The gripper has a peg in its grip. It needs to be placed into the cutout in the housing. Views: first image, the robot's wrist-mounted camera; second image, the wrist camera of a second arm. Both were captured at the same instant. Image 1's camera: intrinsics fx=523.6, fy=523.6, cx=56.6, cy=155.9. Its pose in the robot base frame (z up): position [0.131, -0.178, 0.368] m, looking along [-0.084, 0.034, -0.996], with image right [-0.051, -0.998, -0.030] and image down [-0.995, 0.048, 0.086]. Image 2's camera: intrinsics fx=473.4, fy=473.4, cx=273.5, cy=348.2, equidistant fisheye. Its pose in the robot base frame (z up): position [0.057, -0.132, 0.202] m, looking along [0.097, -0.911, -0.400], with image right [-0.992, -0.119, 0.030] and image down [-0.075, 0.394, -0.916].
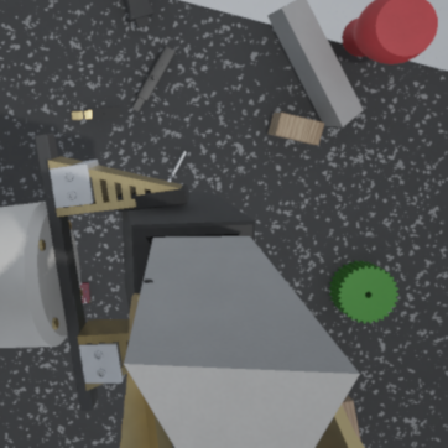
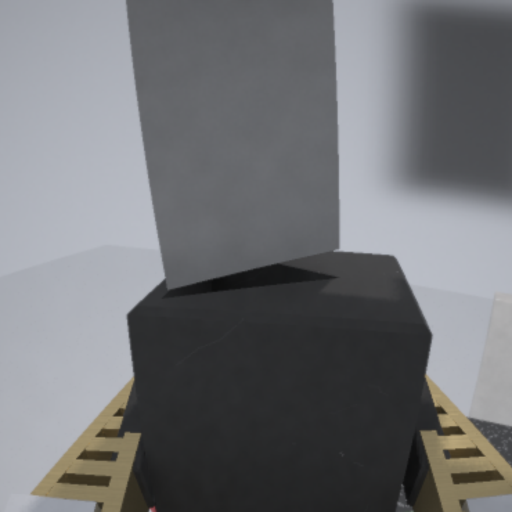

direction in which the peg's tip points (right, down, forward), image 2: [0.06, 0.83, 0.56]
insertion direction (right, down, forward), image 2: [-0.02, 0.90, 0.43]
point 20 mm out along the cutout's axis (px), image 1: (204, 278)
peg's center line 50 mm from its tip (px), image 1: (211, 305)
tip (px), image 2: (240, 250)
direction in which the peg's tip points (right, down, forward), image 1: [0.22, -0.02, 0.98]
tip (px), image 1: (202, 263)
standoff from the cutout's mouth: 3.7 mm
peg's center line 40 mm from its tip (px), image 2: (220, 41)

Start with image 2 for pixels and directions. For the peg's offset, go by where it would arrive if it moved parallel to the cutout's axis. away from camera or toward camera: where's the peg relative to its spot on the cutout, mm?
away from camera, 2.5 mm

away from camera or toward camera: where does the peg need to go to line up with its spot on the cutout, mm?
toward camera, 2.5 mm
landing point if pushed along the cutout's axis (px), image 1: (199, 260)

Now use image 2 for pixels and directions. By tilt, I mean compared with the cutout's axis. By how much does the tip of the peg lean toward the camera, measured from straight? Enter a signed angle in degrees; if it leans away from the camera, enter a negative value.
-8°

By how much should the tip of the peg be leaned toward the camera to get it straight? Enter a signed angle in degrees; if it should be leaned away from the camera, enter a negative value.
8°
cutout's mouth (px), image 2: (238, 272)
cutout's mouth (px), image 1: (192, 261)

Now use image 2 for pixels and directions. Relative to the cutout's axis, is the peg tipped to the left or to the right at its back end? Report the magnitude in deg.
left, 5°
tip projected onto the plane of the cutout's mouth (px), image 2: (240, 268)

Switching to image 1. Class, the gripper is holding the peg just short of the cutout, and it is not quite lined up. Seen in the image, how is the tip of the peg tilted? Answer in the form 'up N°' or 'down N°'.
down 3°

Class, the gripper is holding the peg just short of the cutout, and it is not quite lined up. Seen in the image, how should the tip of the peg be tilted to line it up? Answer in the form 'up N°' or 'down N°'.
up 3°
